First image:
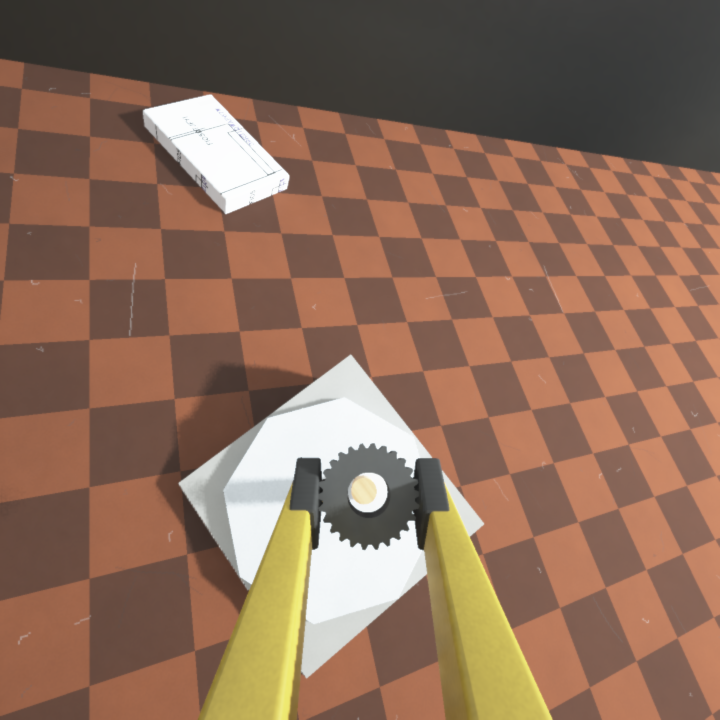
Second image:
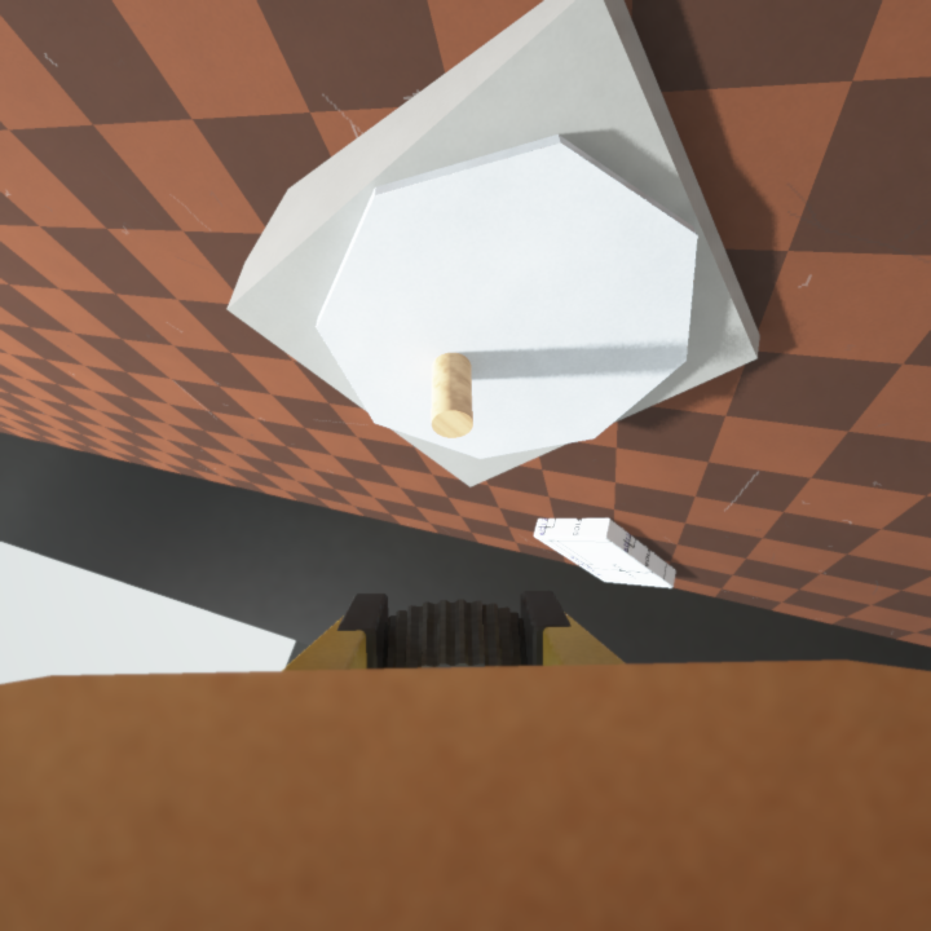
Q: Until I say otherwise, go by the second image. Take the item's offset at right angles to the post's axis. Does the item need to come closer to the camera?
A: Yes.
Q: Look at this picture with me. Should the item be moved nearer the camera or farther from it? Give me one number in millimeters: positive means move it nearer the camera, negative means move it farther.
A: +4 mm
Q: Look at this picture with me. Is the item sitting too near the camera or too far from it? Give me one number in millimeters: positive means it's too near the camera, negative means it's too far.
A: -4 mm
